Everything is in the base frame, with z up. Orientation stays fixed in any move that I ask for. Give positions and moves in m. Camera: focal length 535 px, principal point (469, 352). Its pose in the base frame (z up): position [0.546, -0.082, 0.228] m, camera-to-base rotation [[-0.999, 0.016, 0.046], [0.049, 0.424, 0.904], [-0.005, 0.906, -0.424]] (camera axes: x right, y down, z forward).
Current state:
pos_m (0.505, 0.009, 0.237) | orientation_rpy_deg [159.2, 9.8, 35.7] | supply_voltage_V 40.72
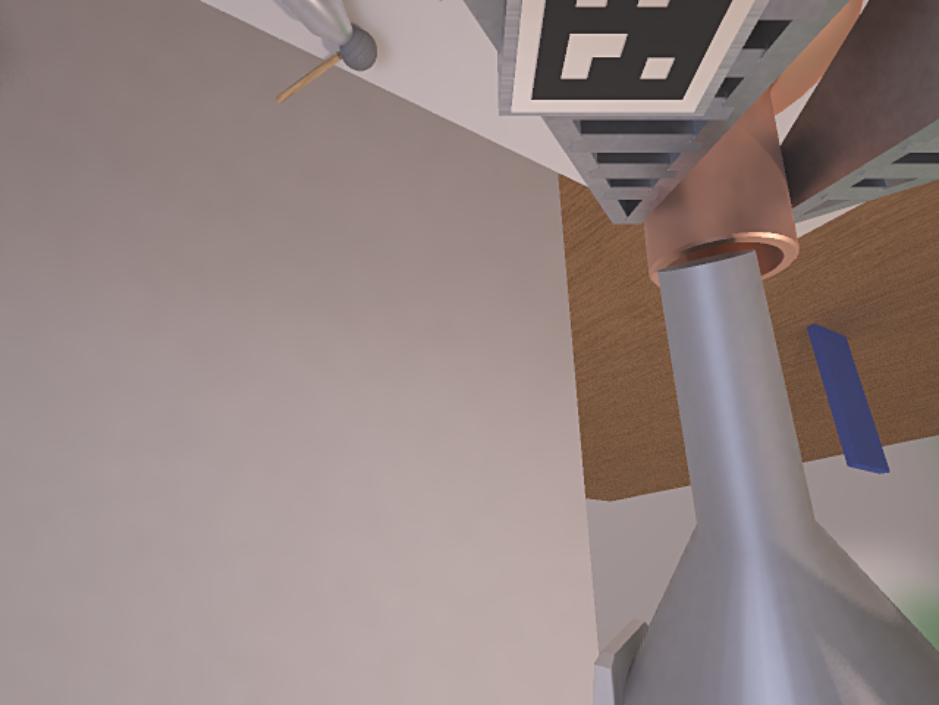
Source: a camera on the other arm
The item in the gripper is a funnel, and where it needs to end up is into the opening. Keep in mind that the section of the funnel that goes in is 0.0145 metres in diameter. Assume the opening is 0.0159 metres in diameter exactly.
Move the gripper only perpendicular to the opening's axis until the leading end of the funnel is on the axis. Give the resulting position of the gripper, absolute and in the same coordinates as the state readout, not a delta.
(0.499, 0.017, 0.236)
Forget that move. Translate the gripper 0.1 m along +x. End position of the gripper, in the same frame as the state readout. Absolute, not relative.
(0.605, 0.009, 0.237)
